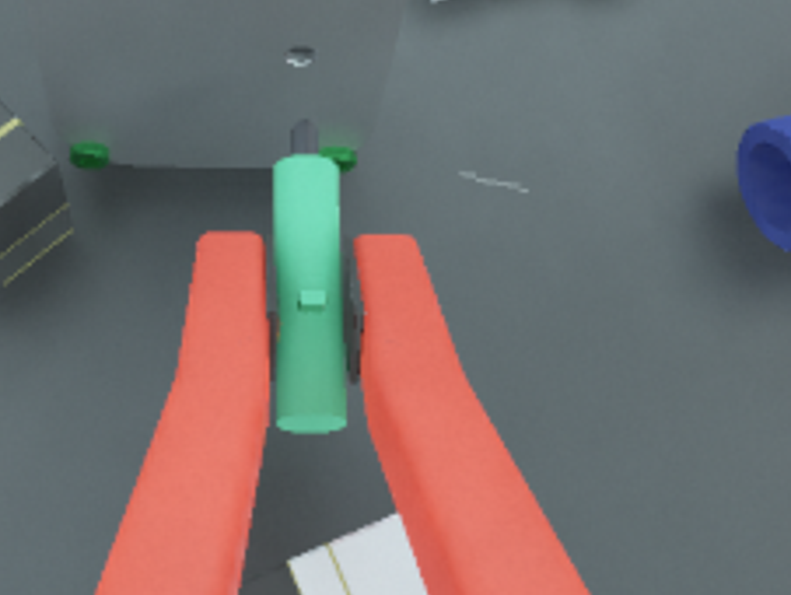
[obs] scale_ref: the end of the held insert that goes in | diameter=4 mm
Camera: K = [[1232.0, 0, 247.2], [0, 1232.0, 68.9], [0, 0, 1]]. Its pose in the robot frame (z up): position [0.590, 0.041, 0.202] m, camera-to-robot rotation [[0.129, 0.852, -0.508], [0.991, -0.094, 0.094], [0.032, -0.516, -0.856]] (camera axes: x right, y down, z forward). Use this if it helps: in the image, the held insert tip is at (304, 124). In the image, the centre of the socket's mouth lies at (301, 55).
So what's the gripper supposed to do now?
It's lined up and straight, so push it straight in.
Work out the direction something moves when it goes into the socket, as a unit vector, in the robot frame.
[-0.99, 0.13, 0.00]
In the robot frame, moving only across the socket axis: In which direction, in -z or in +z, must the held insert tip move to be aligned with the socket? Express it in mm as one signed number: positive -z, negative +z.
0
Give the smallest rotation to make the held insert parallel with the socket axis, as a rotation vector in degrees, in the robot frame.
[0, 0, 0]
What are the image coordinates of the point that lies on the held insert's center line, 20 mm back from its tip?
(307, 254)
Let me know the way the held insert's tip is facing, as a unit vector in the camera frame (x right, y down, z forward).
[0.00, -0.86, 0.52]
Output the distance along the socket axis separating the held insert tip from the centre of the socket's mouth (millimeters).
12
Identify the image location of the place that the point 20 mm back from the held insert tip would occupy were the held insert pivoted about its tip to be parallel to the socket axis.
(307, 253)
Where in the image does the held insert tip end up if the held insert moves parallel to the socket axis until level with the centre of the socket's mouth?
(302, 55)
